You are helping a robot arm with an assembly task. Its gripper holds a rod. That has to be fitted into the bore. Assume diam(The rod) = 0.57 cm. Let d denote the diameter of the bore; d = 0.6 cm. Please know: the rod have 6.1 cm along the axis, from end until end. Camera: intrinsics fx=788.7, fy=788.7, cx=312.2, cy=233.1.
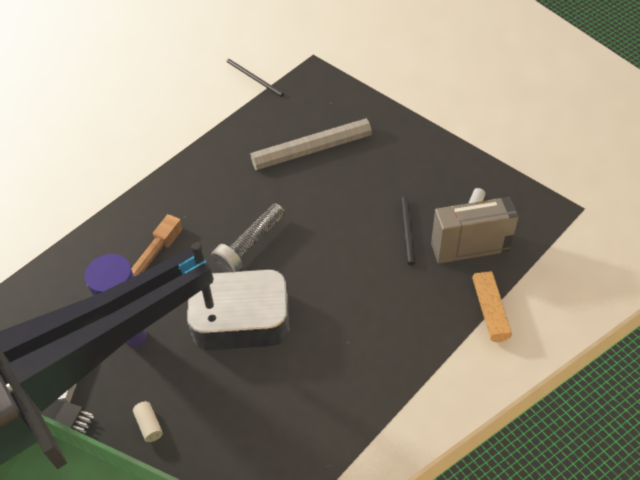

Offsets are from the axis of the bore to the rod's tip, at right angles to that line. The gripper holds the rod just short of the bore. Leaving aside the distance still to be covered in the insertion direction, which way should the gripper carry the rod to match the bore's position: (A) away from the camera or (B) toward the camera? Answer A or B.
B
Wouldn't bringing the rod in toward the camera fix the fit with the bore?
Yes
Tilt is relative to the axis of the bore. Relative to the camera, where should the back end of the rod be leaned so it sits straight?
Toward the camera
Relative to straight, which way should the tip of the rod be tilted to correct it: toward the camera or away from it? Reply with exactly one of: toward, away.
away
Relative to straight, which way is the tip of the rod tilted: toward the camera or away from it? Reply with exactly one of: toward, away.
toward
